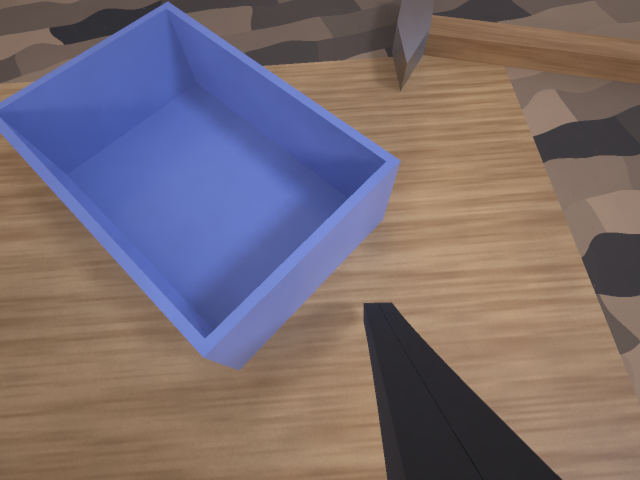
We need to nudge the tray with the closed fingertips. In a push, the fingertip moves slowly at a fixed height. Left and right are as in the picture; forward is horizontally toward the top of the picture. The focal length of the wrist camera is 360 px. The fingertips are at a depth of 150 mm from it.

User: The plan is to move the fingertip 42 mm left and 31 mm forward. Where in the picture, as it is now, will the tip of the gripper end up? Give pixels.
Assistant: (279, 243)

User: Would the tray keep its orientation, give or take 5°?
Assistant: Yes
